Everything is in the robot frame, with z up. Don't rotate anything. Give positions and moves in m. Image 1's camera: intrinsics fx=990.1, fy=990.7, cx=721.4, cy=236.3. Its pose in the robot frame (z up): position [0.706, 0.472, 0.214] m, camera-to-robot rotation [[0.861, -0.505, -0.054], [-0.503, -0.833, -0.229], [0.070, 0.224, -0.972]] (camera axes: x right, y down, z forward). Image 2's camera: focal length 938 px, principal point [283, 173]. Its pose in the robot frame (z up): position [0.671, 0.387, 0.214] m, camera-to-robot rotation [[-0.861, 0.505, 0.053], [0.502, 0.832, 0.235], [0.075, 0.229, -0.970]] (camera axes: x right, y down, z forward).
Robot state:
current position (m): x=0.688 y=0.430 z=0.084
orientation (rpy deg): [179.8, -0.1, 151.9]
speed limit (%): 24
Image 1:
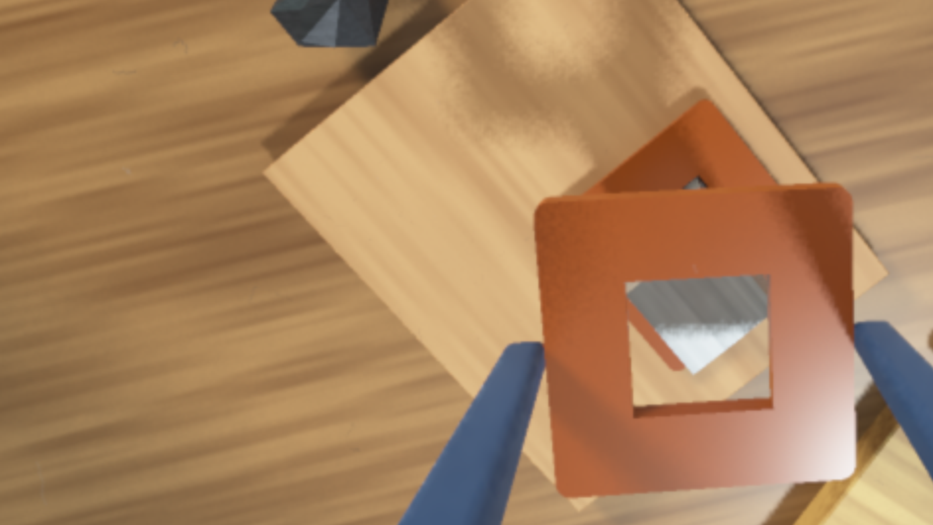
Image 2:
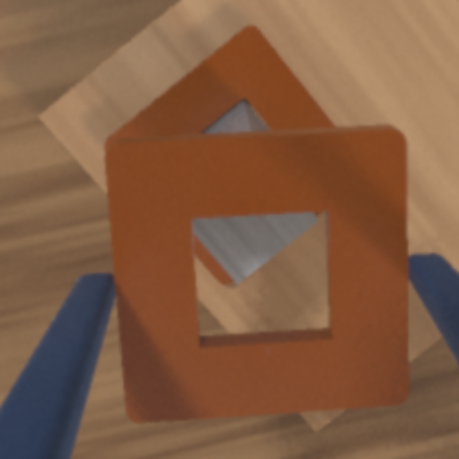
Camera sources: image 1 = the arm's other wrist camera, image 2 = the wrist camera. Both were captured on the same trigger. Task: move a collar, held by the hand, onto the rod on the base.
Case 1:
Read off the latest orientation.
[179.8, -0.1, 151.9]

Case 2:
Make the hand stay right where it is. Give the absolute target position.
x=0.688 y=0.430 z=0.084

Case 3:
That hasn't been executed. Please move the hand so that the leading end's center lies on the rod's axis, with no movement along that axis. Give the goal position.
x=0.688 y=0.427 z=0.084
